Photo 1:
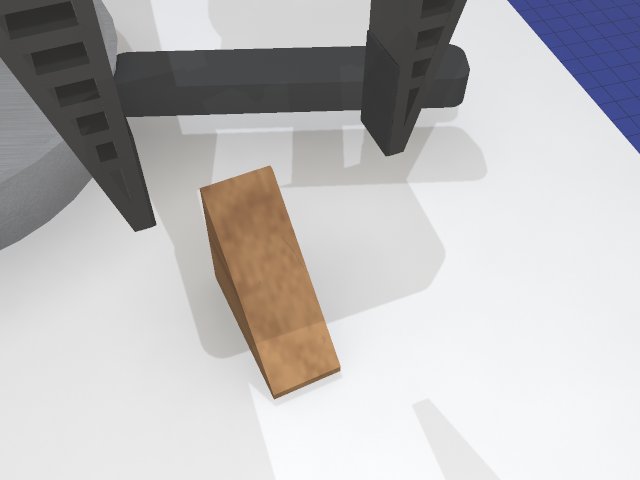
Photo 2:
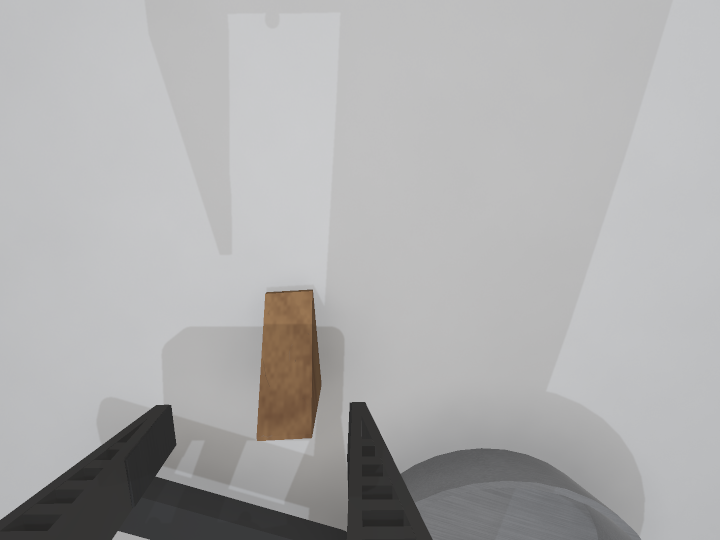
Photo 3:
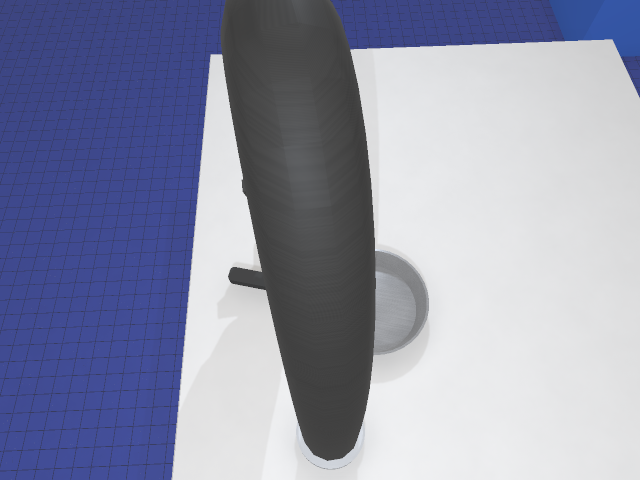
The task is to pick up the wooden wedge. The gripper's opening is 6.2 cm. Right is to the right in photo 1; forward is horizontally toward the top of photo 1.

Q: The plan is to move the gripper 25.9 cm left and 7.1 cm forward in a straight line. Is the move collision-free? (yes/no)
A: yes
